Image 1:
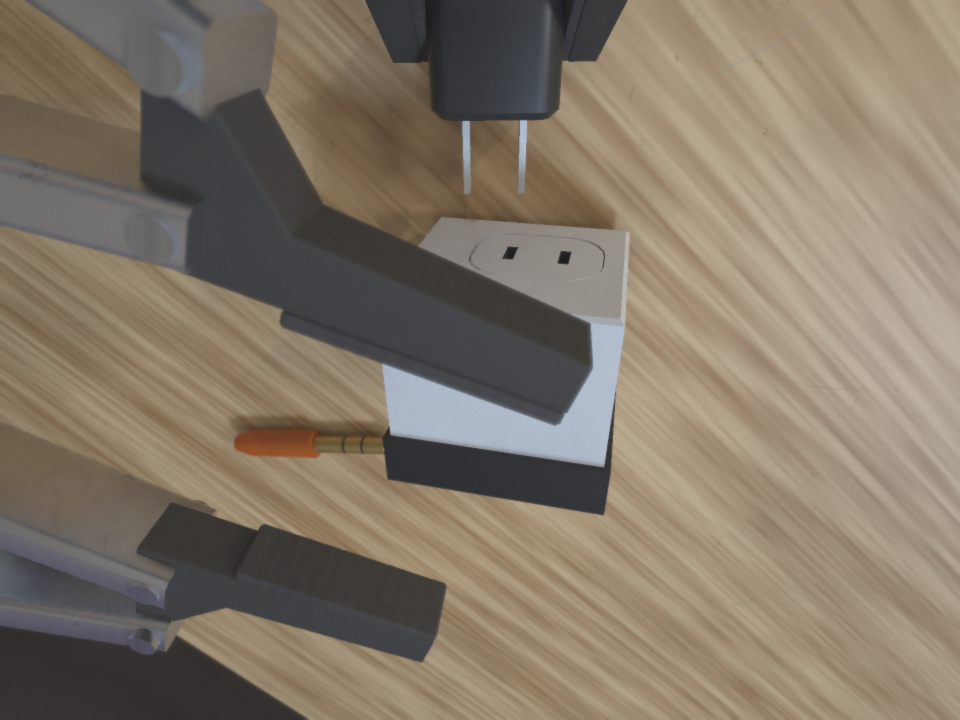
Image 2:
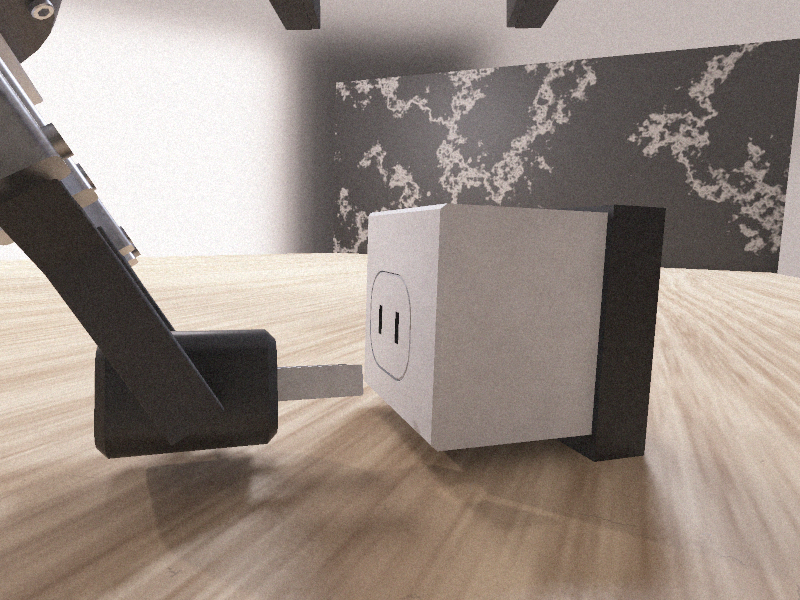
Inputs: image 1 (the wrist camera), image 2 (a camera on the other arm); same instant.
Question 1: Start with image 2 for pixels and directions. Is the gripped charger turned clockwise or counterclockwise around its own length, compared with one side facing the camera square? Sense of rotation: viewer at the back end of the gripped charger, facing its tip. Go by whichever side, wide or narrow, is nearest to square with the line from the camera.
Clockwise
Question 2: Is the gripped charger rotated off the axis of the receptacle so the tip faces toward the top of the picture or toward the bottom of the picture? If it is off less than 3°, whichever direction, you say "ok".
ok
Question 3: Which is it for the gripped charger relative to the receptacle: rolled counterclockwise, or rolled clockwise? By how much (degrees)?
Counterclockwise, 13°
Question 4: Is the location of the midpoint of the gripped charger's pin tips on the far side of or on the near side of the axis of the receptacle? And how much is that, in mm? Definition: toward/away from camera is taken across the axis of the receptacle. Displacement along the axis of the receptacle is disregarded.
Near side, 10 mm
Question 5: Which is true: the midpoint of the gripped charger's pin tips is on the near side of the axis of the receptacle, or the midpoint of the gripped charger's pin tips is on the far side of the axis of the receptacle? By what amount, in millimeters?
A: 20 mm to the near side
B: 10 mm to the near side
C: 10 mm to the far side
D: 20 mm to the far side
B
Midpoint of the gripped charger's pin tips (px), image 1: (494, 190)
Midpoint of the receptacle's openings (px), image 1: (537, 255)
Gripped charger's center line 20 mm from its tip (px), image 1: (494, 100)
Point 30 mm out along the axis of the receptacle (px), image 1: (544, 118)
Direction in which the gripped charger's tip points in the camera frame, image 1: [0.01, 0.83, 0.56]
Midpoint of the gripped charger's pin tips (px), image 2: (354, 378)
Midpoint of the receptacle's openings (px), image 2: (388, 323)
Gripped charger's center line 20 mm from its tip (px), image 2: (259, 384)
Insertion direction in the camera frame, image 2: [0.94, -0.01, 0.33]
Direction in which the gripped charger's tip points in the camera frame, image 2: [0.94, -0.01, 0.33]
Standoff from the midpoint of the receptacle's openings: 11 mm
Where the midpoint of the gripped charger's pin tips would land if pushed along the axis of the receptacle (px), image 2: (404, 375)
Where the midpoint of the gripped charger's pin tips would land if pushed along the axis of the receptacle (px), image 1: (493, 235)
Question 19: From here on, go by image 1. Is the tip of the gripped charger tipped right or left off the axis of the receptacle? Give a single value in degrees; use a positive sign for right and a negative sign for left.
0
